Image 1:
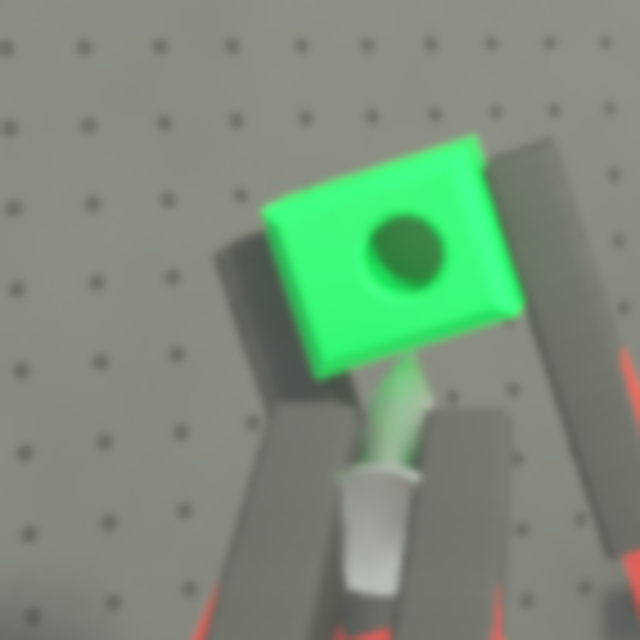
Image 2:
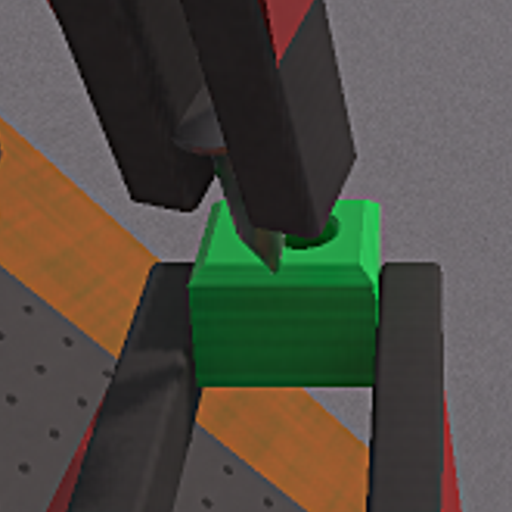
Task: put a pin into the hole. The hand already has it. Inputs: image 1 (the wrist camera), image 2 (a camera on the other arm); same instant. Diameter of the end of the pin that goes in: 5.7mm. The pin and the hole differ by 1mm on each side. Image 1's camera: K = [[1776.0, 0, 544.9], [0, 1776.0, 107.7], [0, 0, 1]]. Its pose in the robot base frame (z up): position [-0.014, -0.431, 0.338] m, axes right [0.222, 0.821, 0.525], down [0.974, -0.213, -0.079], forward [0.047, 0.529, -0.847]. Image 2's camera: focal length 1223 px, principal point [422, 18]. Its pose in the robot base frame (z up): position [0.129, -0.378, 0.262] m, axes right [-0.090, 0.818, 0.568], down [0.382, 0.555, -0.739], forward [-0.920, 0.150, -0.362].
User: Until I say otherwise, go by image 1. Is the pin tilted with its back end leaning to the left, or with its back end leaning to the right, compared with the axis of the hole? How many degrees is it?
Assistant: 0°
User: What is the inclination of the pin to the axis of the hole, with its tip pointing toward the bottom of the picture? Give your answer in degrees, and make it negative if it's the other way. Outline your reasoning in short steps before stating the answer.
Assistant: Tip at [410, 354]
20 mm back along its center line: [388, 476]
If it were straight, that would be at [384, 399]
The difference has a component of 80.8 px toward the bottom of the picture
At about 11.4 px/mm, that's 80.8 / 11.4 = 7.1 mm
Its back end leans asin(7.1 / 20) = 21° that way, so its tip points toward the top of the picture
Answer: -21
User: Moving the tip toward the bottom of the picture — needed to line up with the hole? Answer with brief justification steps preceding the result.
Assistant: Tip at [410, 354], hole at [402, 257]
Gap along the axis ≈ 0.3 mm
Pushed straight in, it lands at [410, 353]
Its miss has a component of 96.5 px toward the bottom of the picture
Scale that way ≈ 10.18 px/mm
Offset = 96.5 / 10.18 = 9.5 mm
Answer: no
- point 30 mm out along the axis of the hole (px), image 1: [359, 309]
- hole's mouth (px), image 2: [302, 228]
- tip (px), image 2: [275, 270]
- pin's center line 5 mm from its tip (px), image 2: [267, 243]
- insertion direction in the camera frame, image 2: [0.00, 0.92, 0.38]
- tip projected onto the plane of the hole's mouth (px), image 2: [275, 272]
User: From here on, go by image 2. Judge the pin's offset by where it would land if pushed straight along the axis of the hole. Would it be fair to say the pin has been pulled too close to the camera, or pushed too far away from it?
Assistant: pulled
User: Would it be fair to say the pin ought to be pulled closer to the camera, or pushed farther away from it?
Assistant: pushed
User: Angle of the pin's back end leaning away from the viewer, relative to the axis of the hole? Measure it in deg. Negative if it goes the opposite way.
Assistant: -19
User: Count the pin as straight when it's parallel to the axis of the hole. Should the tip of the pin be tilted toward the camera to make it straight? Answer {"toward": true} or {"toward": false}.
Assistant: {"toward": true}
